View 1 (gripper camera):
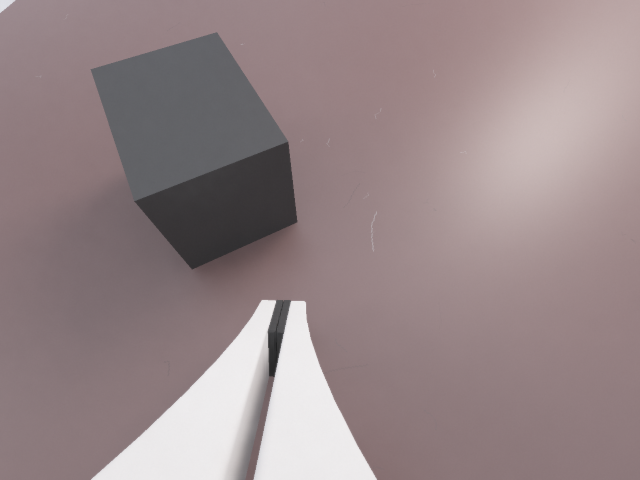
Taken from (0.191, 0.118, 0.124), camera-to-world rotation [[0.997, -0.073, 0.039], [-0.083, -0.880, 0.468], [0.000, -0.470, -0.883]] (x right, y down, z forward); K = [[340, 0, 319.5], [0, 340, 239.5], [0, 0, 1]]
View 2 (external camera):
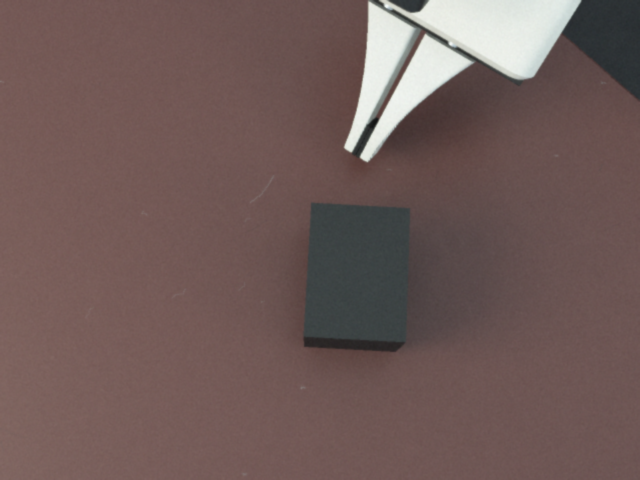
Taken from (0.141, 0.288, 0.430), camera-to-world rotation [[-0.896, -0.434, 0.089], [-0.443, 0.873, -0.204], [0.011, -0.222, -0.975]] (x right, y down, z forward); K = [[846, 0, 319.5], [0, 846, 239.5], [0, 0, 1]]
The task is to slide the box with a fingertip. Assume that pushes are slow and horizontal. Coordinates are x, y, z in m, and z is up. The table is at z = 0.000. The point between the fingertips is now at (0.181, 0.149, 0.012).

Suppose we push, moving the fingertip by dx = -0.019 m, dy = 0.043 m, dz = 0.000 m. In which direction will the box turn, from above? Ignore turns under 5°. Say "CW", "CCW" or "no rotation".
no rotation
